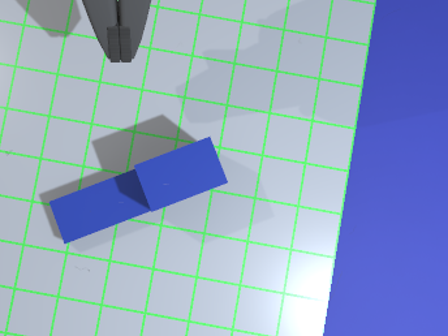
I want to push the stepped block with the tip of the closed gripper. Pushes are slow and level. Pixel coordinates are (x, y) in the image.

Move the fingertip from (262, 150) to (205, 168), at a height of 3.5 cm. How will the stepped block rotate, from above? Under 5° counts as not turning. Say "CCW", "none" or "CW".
none
